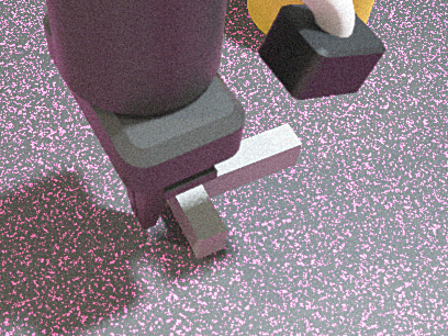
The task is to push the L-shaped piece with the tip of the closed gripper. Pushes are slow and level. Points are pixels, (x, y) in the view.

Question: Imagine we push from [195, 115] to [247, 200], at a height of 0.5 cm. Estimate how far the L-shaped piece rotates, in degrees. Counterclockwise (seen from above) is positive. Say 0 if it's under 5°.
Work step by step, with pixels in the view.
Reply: In the view, it goes mostly down.
The center of mass is at [222, 181]. Projected to the push's height, it's at [221, 187].
The push's line passes right of the center of mass.
Pushing down, right of the center of mass, turns it clockwise.
Answer: -40
